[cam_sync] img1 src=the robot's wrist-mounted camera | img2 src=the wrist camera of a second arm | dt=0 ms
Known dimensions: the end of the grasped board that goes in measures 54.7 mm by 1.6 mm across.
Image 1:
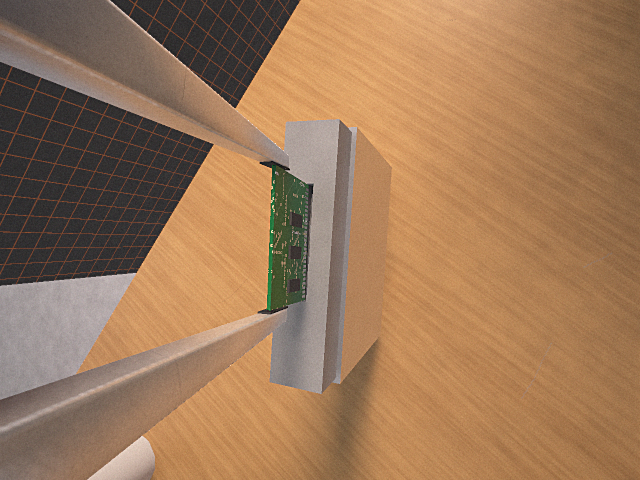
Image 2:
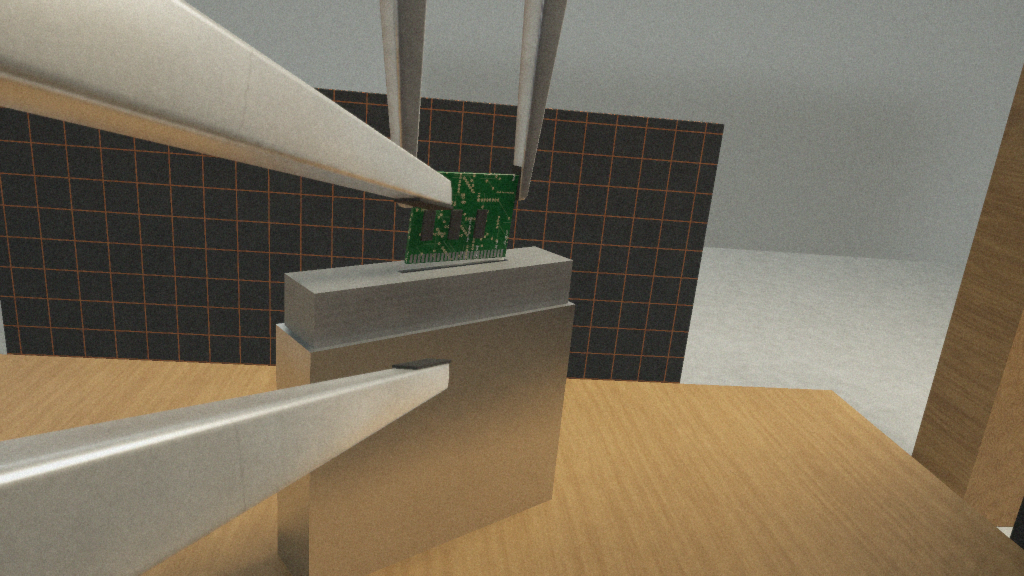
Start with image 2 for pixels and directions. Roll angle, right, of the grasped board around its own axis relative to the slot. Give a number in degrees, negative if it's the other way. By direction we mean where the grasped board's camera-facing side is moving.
3
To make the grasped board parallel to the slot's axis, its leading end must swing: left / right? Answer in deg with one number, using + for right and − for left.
4
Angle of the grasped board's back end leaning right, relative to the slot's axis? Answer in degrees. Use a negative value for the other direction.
4
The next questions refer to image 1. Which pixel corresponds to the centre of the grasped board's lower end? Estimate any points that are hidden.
[305, 242]
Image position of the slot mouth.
[306, 242]
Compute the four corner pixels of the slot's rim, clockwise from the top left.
[307, 184], [313, 184], [305, 300], [299, 299]
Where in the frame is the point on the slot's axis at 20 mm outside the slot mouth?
[288, 242]
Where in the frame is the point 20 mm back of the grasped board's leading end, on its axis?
[289, 239]
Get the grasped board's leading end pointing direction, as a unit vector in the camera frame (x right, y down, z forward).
[0.30, 0.06, 0.95]
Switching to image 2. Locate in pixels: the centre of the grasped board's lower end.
[457, 259]
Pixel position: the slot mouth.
[456, 265]
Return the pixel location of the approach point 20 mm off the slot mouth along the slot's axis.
[459, 220]
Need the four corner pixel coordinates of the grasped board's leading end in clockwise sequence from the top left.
[405, 263], [501, 256], [504, 257], [407, 264]
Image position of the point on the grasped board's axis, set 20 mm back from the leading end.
[464, 215]
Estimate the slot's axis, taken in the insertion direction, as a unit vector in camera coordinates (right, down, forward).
[-0.09, 0.95, 0.29]
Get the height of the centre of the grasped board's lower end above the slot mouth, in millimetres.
2.6
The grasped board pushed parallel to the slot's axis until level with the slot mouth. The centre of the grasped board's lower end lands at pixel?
[457, 265]
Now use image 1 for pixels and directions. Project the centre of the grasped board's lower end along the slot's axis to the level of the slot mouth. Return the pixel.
[307, 242]
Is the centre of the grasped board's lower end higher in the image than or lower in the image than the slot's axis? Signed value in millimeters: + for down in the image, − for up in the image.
-0.2
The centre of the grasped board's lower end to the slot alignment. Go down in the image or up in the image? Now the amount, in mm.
0.2 mm down
